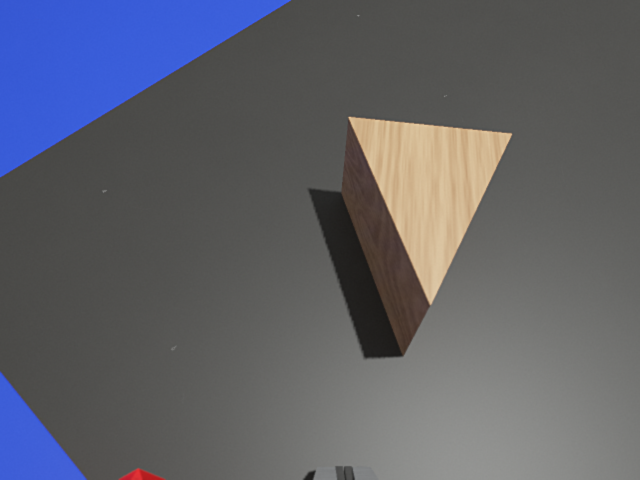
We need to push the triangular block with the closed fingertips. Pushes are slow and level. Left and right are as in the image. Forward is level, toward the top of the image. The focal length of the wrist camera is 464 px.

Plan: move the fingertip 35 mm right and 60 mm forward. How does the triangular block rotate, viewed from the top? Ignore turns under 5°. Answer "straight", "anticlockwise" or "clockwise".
anticlockwise
